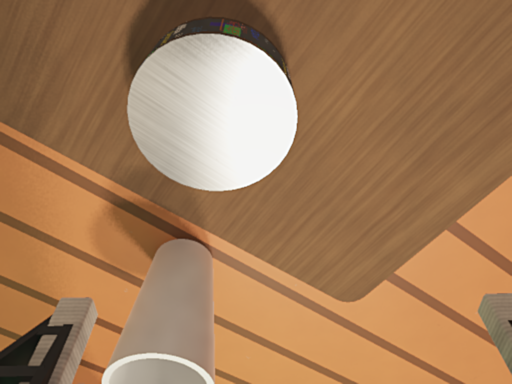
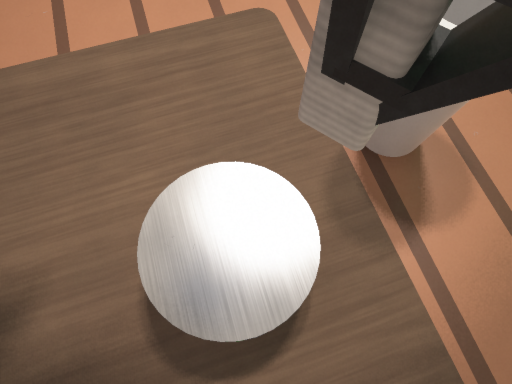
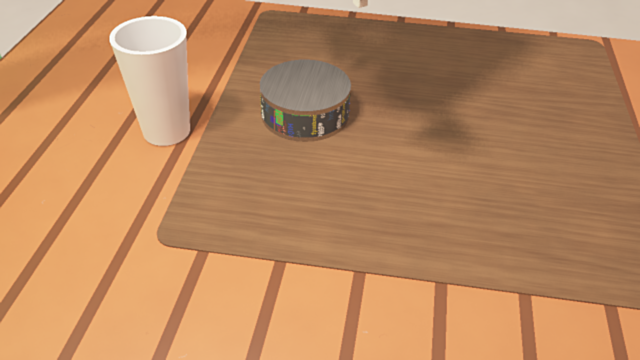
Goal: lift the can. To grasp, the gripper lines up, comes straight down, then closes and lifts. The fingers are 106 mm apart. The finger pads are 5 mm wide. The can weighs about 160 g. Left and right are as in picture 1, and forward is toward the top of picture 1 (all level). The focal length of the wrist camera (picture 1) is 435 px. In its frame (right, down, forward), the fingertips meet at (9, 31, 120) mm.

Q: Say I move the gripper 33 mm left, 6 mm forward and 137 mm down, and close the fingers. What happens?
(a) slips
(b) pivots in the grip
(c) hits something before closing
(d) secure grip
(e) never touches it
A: d
